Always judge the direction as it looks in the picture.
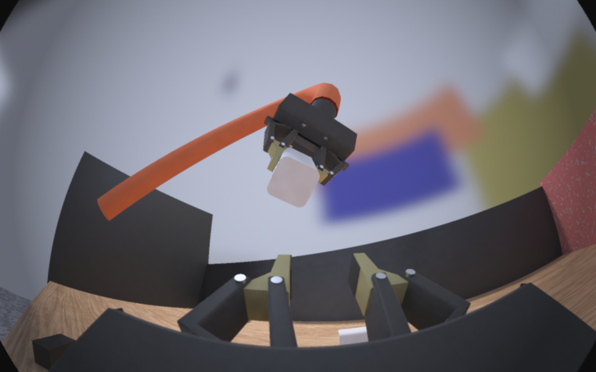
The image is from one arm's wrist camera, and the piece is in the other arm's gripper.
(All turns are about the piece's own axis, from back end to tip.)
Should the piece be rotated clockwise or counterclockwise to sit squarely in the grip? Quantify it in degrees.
clockwise, 4.4°

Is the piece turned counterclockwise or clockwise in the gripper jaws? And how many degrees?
counterclockwise, 4.4°

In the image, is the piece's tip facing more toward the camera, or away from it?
toward
